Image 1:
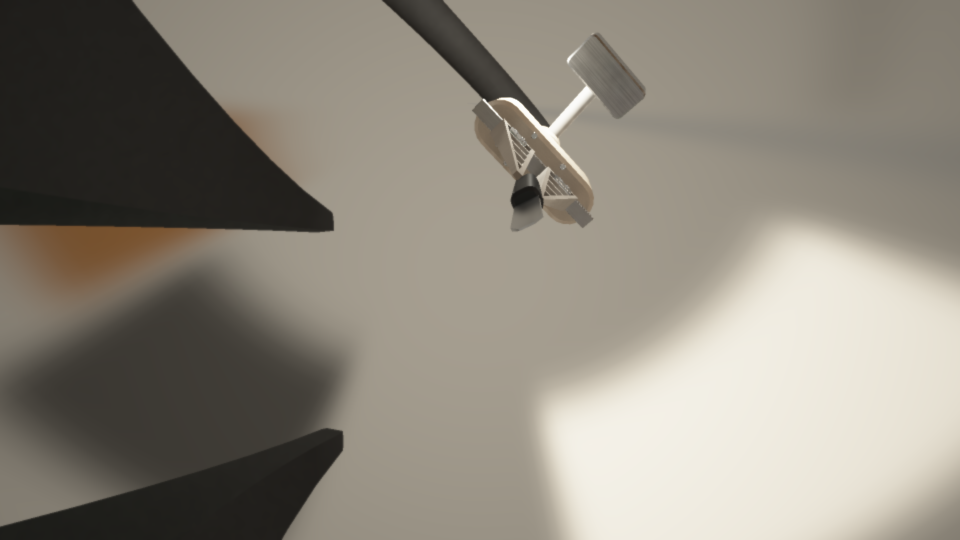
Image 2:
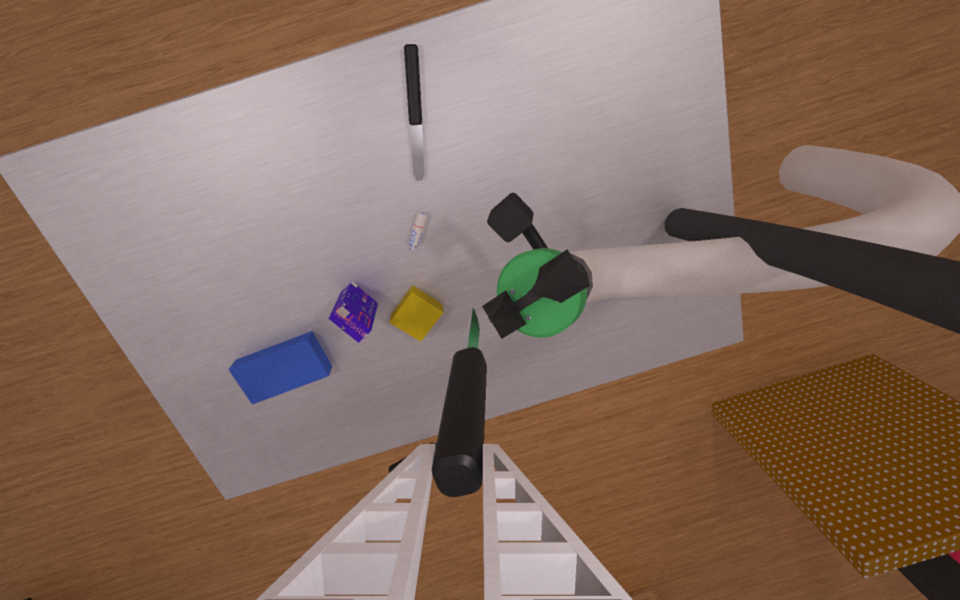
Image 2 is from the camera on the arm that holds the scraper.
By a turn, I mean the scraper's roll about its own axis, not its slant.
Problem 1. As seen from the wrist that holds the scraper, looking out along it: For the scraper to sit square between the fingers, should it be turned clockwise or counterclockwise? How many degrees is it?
18° clockwise
